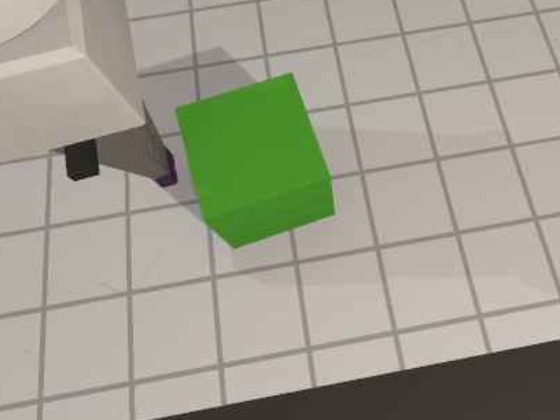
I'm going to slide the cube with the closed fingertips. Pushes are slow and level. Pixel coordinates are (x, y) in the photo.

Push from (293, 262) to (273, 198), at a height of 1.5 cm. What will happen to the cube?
It slides along with almost no turn.

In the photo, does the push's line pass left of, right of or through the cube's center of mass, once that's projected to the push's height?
Through it

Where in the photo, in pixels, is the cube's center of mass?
(261, 165)

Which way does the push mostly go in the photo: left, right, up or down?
up
